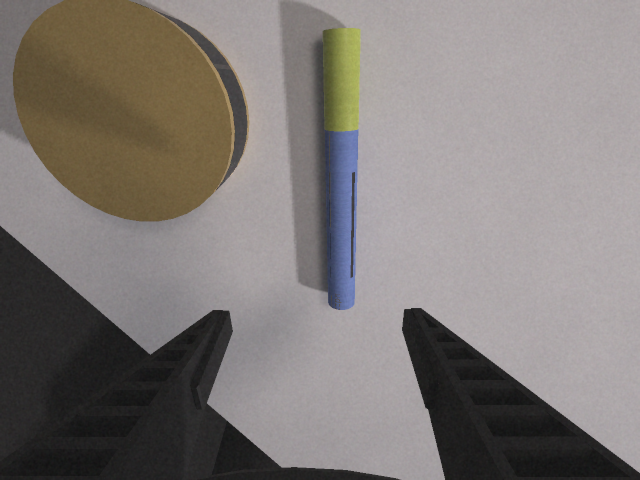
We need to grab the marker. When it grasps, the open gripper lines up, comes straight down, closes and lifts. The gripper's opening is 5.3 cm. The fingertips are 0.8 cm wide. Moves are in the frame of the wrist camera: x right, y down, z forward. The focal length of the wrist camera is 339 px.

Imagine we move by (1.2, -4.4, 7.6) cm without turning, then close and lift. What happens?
It's held firmly, and lifts cleanly.

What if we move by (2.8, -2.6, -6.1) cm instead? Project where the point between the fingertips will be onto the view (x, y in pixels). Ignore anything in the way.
(527, 228)

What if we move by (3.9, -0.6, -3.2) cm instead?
(499, 325)

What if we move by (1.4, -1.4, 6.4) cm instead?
(346, 261)
